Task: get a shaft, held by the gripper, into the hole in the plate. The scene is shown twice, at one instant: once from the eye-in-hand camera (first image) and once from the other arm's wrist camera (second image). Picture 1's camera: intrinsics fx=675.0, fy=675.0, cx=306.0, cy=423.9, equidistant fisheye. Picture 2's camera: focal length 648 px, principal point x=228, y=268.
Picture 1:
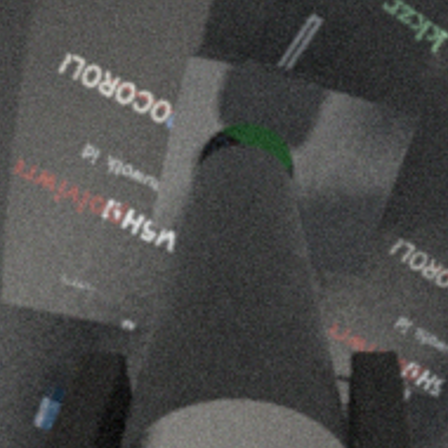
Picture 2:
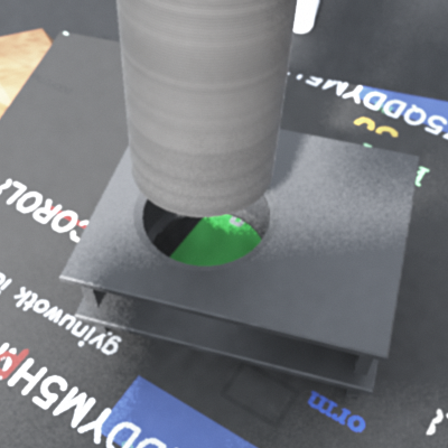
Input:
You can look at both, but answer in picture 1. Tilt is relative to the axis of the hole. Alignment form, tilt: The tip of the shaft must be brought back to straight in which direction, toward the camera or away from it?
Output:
The tip must be brought back 4° toward the camera.
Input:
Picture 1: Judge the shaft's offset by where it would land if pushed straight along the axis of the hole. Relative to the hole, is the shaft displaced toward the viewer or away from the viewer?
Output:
Away from the viewer
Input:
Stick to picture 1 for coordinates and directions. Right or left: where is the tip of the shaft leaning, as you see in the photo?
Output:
left
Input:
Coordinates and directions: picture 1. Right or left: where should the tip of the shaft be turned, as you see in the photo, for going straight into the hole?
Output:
right
